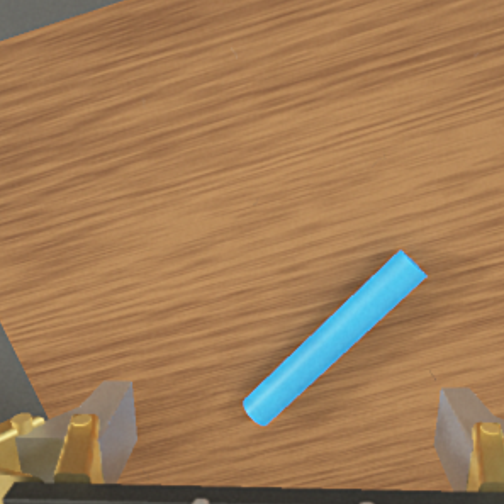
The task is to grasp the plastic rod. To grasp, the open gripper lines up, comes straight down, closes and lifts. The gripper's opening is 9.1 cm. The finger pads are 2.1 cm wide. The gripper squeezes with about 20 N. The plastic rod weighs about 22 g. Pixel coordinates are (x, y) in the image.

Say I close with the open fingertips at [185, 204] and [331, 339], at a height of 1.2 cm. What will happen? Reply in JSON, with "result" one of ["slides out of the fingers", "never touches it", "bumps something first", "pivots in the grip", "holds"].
{"result": "bumps something first"}
